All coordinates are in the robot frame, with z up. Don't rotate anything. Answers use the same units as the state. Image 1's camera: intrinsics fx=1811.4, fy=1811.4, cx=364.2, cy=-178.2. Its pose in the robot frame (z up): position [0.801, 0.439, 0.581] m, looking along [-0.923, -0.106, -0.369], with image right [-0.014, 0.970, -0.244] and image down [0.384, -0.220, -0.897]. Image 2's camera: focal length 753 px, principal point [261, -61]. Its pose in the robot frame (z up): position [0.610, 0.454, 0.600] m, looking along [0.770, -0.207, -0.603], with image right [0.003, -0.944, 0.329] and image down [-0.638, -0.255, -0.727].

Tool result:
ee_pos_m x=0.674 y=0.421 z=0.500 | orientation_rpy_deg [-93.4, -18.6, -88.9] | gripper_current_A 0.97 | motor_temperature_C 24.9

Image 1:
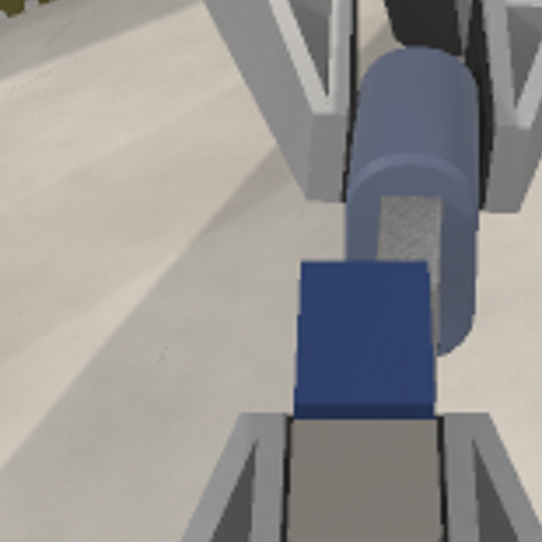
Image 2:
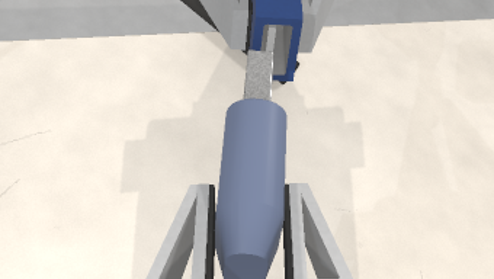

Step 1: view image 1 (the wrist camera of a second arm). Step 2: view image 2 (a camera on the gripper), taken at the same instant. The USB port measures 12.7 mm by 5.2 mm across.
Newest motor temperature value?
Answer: 24.9 C
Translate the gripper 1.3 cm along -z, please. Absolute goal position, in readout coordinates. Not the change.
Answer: x=0.674 y=0.421 z=0.487
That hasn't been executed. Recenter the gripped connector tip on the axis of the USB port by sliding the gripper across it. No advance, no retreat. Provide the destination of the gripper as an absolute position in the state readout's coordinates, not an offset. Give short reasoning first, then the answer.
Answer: Now at x=0.674 y=0.421 z=0.500
Move by x=0.000 y=-0.002 z=0.003
x: 0.674 + 0.000 = 0.674
y: 0.421 - 0.002 = 0.419
z: 0.500 + 0.003 = 0.503
Answer: x=0.674 y=0.419 z=0.503
